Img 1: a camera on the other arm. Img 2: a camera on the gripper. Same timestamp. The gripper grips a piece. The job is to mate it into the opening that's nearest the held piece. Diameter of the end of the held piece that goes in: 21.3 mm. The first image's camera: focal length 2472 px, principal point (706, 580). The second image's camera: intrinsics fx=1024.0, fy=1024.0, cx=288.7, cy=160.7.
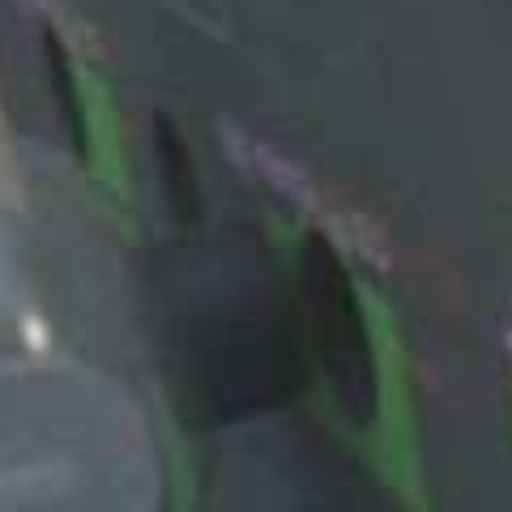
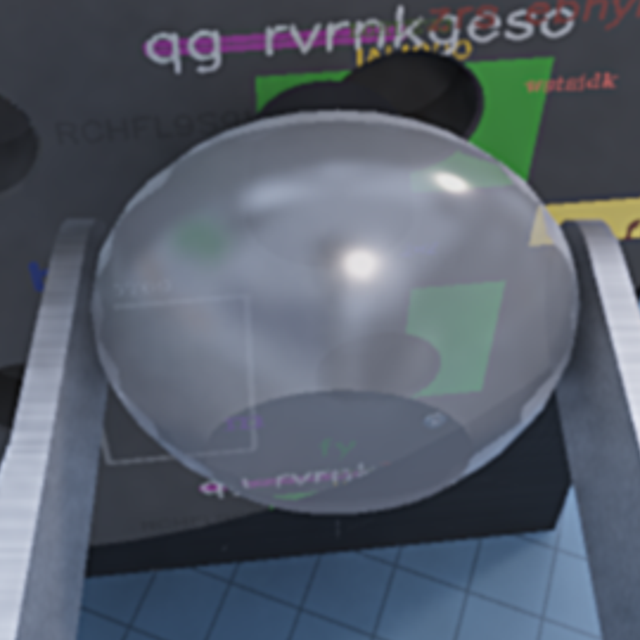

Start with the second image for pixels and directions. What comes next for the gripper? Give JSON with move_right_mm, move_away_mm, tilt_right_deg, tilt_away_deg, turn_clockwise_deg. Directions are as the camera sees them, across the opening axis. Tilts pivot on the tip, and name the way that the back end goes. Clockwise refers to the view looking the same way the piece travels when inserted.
{"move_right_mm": 10.8, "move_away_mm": 2.6, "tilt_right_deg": 7, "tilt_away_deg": -3, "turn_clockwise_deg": 0}
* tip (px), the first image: (280, 307)
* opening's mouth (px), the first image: (339, 329)
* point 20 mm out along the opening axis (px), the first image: (158, 378)
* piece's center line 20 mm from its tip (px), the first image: (103, 359)
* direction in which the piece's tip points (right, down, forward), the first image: [0.92, -0.31, 0.24]
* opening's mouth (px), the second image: (403, 115)
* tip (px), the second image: (326, 134)
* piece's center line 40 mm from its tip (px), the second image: (335, 395)
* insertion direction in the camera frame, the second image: [-0.10, -0.69, 0.72]
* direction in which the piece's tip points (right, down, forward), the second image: [0.00, -0.74, 0.67]
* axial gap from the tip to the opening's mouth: 2.9 mm
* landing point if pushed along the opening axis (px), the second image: (324, 120)
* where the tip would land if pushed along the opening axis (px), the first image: (305, 300)
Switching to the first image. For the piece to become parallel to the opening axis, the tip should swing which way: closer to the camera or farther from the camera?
farther
